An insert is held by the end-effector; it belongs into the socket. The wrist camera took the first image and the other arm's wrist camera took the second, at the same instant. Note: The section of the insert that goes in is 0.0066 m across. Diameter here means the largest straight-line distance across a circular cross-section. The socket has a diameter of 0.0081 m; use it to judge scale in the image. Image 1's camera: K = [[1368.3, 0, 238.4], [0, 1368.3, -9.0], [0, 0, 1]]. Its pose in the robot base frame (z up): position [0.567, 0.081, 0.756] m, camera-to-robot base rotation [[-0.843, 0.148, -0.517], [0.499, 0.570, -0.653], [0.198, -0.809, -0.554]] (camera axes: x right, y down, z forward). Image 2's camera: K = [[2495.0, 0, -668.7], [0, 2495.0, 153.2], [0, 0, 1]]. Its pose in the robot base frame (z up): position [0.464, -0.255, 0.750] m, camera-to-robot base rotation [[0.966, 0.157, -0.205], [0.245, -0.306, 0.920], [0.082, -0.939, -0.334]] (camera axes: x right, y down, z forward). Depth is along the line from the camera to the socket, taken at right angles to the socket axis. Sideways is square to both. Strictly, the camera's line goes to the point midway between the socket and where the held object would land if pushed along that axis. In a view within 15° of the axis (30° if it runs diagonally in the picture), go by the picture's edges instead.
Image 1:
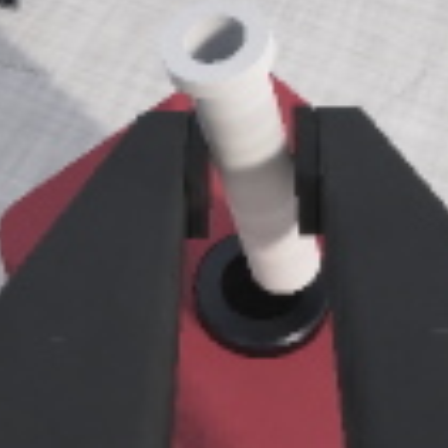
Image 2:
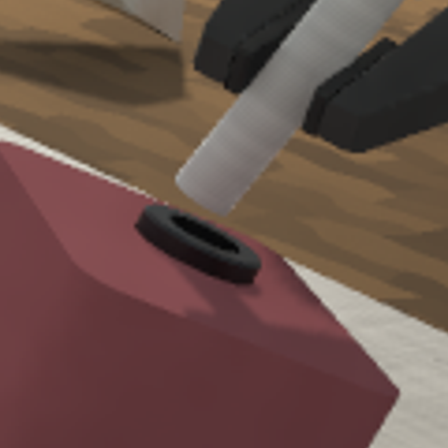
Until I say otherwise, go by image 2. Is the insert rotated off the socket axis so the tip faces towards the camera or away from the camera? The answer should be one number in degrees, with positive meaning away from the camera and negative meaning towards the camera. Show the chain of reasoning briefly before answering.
If it were straight, the insert would be seen about 79° from end-on
It's seen about 75° from end-on
Its tail end leans 79 - 75 = 4° towards the camera, so its tip points away from the camera
Answer: +4
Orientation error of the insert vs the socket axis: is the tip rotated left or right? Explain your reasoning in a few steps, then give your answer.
Tip at (201, 195)
20 mm back along its center line: (321, 48)
If it were straight, that would be at (292, 30)
The difference has a component of 33.7 px right
At about 10.09 px/mm, that's 33.7 / 10.09 = 3.3 mm
Its tail end leans asin(3.3 / 20) = 9° that way, so its tip points left
Answer: Left
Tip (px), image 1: (285, 262)
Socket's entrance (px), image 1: (262, 283)
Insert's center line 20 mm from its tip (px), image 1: (244, 132)
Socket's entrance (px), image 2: (204, 233)
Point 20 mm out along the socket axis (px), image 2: (296, 68)
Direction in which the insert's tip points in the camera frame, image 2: [-0.48, 0.77, 0.42]
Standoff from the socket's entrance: 3.4 mm
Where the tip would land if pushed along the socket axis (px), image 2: (185, 222)
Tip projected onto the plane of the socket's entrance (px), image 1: (285, 282)
